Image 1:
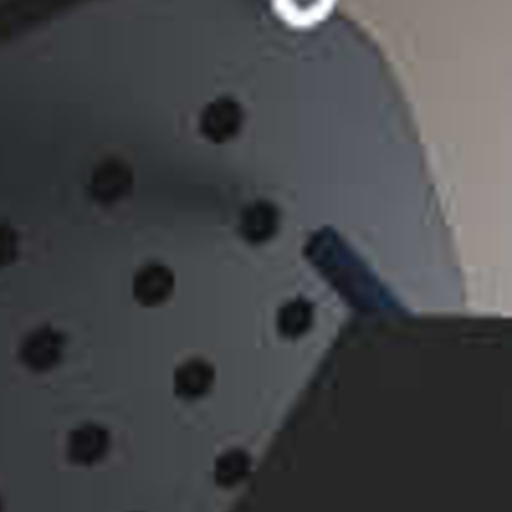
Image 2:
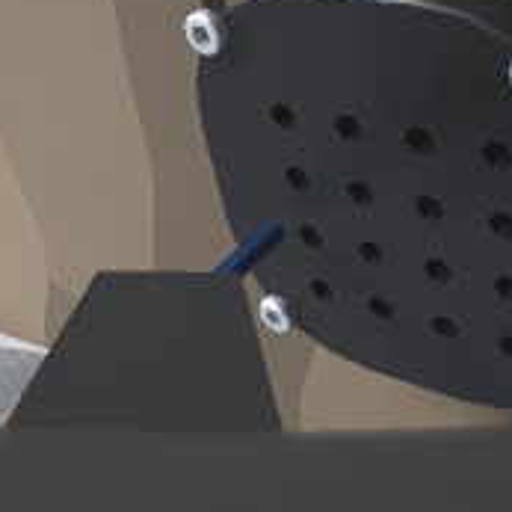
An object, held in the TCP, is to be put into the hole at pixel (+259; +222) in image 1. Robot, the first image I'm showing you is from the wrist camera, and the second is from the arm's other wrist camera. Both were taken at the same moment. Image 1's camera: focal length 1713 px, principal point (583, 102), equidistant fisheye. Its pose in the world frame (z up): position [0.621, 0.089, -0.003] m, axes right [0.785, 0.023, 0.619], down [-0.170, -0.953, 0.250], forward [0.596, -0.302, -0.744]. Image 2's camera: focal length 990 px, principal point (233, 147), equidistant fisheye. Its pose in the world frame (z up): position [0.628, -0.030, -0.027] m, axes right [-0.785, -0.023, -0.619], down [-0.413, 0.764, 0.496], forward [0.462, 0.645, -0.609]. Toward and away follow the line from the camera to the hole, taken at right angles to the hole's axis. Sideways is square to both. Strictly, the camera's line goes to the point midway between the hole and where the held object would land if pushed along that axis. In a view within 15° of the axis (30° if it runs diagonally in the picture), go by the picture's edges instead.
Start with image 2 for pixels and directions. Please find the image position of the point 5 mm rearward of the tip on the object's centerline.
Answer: (251, 252)

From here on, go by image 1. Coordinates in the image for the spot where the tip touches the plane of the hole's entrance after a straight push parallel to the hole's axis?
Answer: (300, 231)

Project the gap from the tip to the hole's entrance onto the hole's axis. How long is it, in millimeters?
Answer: 2.7 mm

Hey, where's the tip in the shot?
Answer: (321, 244)

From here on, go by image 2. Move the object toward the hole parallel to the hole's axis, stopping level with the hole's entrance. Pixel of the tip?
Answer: (289, 217)

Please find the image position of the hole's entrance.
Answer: (310, 237)

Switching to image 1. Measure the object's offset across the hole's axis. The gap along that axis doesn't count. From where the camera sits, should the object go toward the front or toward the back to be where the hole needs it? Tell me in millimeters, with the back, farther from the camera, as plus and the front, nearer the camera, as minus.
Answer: -3.1 mm

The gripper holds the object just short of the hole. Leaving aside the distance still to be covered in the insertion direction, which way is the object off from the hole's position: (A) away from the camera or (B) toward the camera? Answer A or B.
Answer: A

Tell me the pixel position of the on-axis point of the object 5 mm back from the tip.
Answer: (354, 282)

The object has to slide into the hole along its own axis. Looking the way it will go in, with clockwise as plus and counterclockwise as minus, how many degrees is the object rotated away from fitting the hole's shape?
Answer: +10.1°

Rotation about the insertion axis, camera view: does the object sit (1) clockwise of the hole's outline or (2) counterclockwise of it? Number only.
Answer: 1

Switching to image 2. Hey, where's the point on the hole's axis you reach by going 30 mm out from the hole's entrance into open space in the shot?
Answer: (129, 407)

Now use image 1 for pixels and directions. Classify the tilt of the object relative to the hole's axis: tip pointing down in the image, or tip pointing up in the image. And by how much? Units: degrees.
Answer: up, 10.4°

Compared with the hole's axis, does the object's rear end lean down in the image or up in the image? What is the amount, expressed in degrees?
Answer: down, 10.4°

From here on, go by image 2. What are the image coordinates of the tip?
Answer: (274, 230)
